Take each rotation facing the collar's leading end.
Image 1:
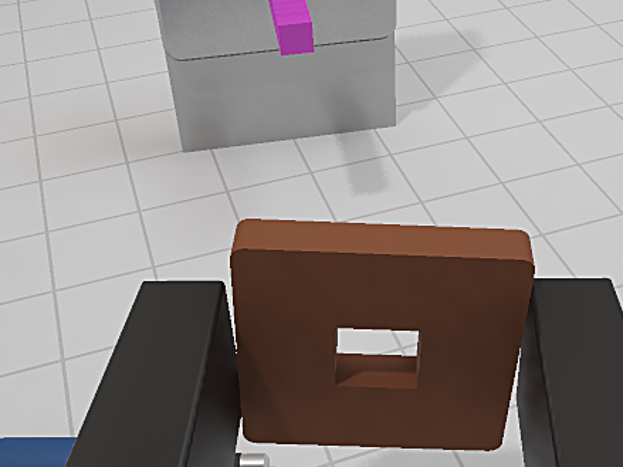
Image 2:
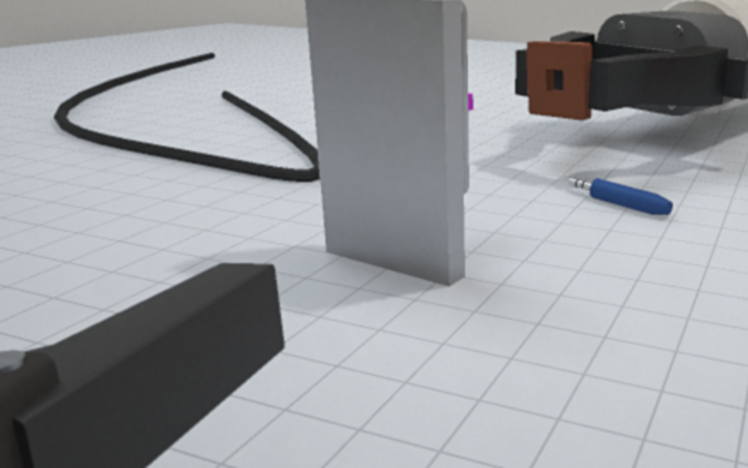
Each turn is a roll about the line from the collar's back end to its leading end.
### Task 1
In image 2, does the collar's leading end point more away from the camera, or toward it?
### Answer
Toward

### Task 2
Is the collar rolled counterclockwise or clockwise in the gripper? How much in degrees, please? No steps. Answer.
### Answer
4° counterclockwise

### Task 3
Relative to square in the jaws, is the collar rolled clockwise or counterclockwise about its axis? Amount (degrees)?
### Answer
4° counterclockwise
